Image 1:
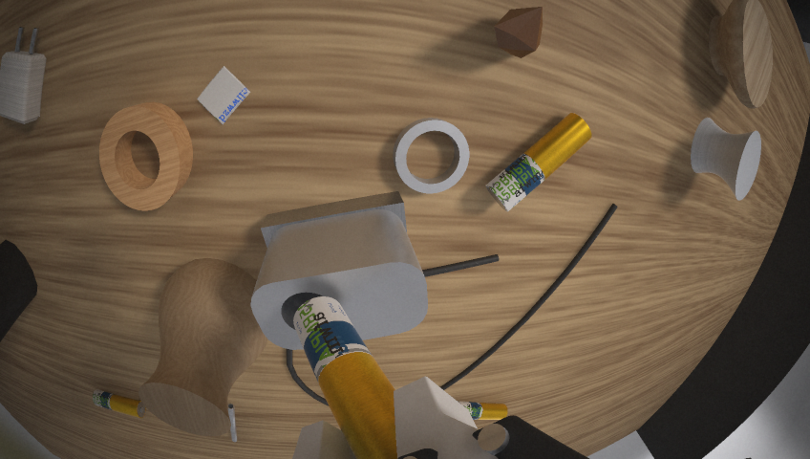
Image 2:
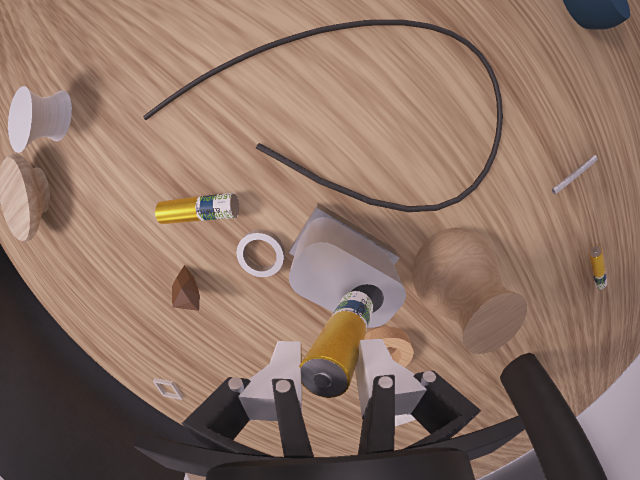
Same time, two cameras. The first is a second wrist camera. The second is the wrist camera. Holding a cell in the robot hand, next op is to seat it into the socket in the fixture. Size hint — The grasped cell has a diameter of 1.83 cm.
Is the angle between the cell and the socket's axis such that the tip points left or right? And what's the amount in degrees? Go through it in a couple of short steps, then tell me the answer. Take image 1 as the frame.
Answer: Tip at [318, 316]
50 mm back along its center line: [384, 435]
If it were straight, that would be at [318, 450]
The difference has a component of 65.8 px right
At about 4.0 px/mm, that's 65.8 / 4.0 = 16.4 mm
Its tail end leans asin(16.4 / 50) = 19° that way, so its tip points left
Answer: Left, 19°
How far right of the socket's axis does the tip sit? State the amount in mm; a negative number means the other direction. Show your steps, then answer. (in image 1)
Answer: Tip at [318, 316], socket at [308, 314]
Gap along the axis ≈ 5.8 mm
Pushed straight in, it lands at [318, 305]
Its miss has a component of 9.2 px right
Scale that way ≈ 2.67 px/mm
Offset = 9.2 / 2.67 = 3.4 mm
Answer: 3.4
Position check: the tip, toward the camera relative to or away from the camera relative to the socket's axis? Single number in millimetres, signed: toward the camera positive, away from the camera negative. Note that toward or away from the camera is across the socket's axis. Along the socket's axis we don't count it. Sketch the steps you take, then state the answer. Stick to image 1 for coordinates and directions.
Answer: Image 1: tip at [318, 316], socket at [308, 314]
Image 2: tip at [356, 306], socket at [365, 300]
Let g be the gap along the axis, d the offset away from image 1's camera, and s the offset to the right in image 1
s ≈ 3.4 mm
In image 1 it looks 0.6 mm out along the axis: 0.68 g + 0.73 d - 0.02 s = 0.6
In image 2 it looks 2.5 mm out along the axis: 0.58 g - 0.37 d - 0.73 s = 2.5
Solving: g = 5.8 mm, d = -4.4 mm
Answer: 4.4
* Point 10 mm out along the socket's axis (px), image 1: [307, 333]
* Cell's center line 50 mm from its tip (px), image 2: [334, 355]
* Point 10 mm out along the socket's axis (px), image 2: [367, 310]
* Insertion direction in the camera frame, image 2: [0.03, -0.37, 0.93]
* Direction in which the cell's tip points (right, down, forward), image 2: [0.29, -0.15, 0.94]
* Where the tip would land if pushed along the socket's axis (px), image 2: [355, 300]
